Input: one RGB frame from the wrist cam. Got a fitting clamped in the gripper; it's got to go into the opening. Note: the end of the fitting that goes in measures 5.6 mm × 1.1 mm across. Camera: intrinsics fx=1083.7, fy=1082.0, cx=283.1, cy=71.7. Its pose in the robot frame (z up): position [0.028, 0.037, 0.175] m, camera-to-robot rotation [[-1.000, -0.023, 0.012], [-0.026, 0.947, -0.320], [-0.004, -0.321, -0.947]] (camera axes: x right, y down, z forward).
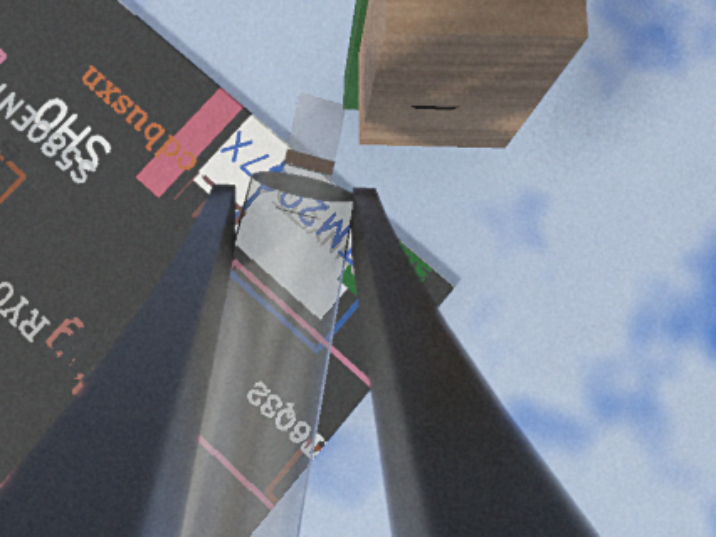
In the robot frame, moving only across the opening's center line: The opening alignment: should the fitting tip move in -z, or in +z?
-z

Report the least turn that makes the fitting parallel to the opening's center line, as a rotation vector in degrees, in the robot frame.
[1, 0, 11]

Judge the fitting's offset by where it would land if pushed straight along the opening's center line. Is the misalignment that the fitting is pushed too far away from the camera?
No

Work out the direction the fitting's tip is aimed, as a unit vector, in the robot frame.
[-0.19, -0.98, 0.01]

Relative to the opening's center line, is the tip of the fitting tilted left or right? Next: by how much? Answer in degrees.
Right, 11°

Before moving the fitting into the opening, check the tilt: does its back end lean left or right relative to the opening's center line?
Left

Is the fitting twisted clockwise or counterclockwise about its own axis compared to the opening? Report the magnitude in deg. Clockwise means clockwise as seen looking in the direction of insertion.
Clockwise, 13°

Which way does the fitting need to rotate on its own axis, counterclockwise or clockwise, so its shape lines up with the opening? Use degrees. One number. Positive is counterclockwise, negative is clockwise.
+13

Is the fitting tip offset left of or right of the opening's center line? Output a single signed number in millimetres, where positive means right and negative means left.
-13.2

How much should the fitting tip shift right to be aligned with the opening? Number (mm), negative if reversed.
+13.2

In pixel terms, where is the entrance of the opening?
(434,107)

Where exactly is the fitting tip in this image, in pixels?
(322,99)

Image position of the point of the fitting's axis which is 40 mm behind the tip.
(243,466)

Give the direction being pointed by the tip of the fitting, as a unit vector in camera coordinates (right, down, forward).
[0.21, -0.93, 0.30]

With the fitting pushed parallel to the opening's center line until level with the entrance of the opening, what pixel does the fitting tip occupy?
(322,77)

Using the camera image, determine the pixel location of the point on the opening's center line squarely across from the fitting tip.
(434,128)
